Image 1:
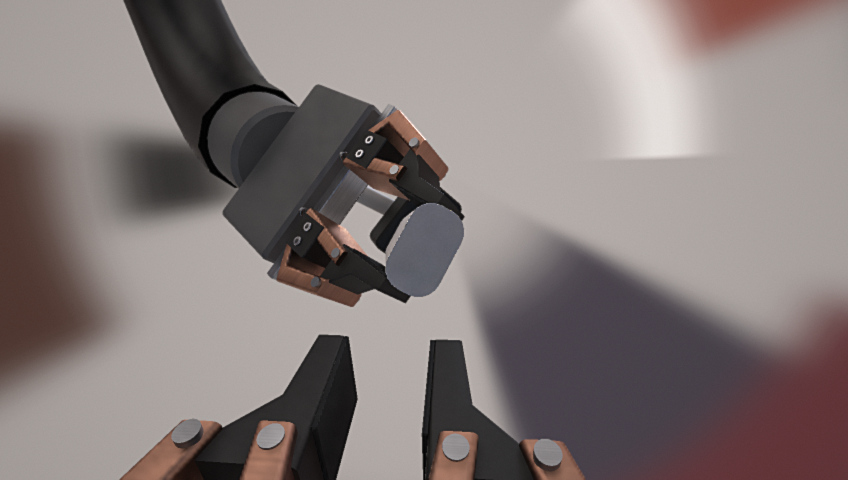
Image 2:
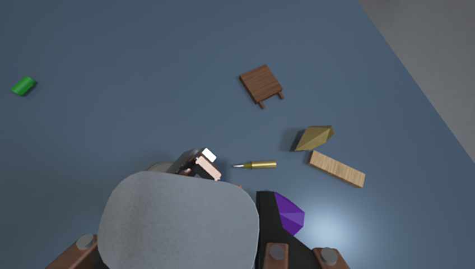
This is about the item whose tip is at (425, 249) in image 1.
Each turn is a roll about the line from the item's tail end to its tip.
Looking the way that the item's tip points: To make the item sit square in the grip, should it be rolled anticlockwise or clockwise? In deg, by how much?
Anticlockwise, 6°
